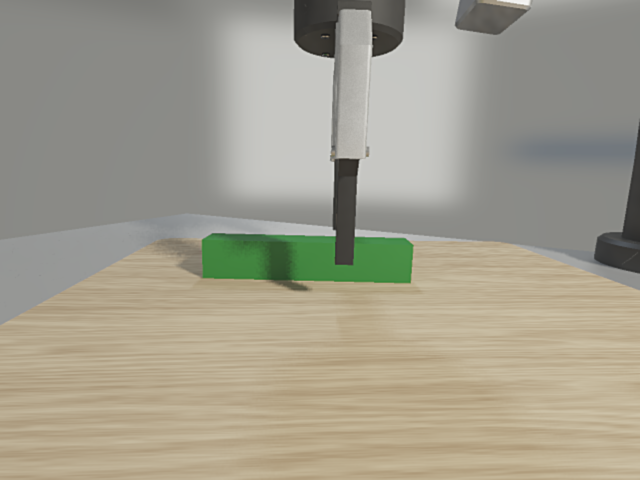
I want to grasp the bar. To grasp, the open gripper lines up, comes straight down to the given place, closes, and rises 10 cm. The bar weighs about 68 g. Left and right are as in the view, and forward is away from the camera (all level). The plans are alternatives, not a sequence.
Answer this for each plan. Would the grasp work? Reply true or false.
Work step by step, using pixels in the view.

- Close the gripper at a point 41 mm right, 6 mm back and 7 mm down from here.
Open fingertips: (423, 280) and (392, 242)
Their height above the table: 15 mm
Way in: clear.
The fingers overlap it by 10 mm from their tips.
Width at the pads: 23 mm
Once gripped, the pads press on it head-on.
Weight: about 68 g
Center of mass: (307, 257), 62 mm horizontally from the middle of where it's gripped
The pads can hold that.
Answer: true

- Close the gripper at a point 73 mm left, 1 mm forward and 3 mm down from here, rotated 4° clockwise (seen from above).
Open fingertips: (196, 263) and (247, 232)
Their height above the table: 19 mm
Way in: clear.
The fingers overlap it by 6 mm from their tips.
Width at the pads: 24 mm
Once gripped, the pads press on it head-on.
Weight: about 68 g
Center of mass: (307, 257), 53 mm horizontally from the middle of where it's gripped
The pads can hold that.
Answer: true

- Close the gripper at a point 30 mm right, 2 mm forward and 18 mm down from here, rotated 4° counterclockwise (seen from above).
Open fingertips: (371, 253) and (405, 294)
Their height above the table: 5 mm
Way in: clear.
The fingers overlap it by 20 mm from their tips.
Width at the pads: 23 mm
Once gripped, the pads press on it head-on.
Weight: about 68 g
Center of mass: (307, 257), 51 mm horizontally from the middle of where it's gripped
The pads can hold that.
Answer: true

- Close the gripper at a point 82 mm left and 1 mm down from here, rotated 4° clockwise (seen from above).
Open fingertips: (178, 260) and (235, 229)
Their height above the table: 21 mm
Way in: clear.
The fingers overlap it by 4 mm from their tips.
Width at the pads: 23 mm
Once gripped, the pads press on it head-on.
Weight: about 68 g
Center of mass: (307, 257), 62 mm horizontally from the middle of where it's gripped
The pads can hold that.
Answer: true

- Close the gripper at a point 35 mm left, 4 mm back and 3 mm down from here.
Open fingertips: (275, 267) and (292, 233)
Their height above the table: 19 mm
Way in: clear.
The fingers overlap it by 5 mm from their tips.
Width at the pads: 23 mm
Once gripped, the pads press on it head-on.
Weight: about 68 g
Center of mass: (307, 257), 14 mm horizontally from the middle of where it's gripped
The pads can hold that.
Answer: true
